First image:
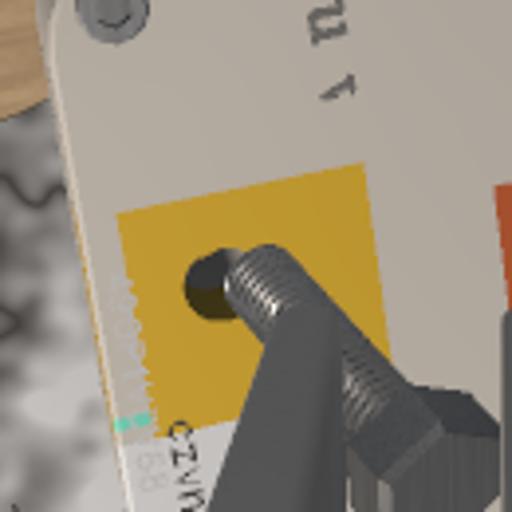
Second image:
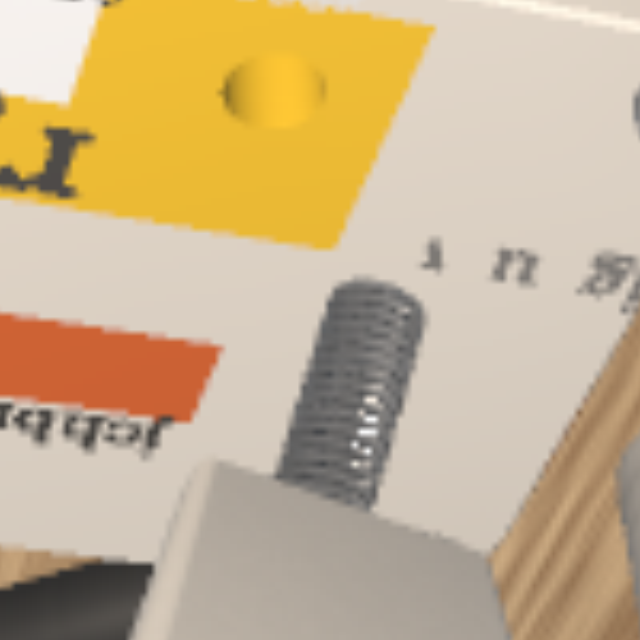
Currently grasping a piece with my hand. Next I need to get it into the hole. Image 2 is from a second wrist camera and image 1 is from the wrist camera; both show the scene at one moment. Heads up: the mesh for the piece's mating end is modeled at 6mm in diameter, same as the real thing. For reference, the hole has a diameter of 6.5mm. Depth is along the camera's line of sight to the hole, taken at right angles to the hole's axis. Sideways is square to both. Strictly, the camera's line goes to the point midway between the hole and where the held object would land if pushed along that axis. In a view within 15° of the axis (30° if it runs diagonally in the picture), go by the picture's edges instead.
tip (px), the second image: (378, 305)
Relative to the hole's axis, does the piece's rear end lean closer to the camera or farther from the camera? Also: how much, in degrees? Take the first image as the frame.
18° farther
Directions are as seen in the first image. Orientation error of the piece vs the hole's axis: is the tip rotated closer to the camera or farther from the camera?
closer
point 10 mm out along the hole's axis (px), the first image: (242, 328)
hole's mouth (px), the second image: (274, 91)
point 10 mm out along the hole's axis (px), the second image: (283, 208)
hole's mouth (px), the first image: (222, 284)
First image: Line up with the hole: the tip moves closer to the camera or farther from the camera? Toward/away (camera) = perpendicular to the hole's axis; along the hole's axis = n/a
farther
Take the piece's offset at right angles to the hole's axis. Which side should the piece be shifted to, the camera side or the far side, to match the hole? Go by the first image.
The far side, 5 mm.
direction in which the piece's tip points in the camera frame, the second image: [0.24, -0.77, 0.59]
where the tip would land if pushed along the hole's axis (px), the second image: (359, 121)
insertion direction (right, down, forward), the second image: [-0.08, -0.69, 0.72]
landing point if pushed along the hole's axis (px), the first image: (226, 214)
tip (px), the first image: (258, 277)
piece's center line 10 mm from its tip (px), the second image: (335, 453)
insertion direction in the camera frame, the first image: [-0.28, -0.18, 0.94]
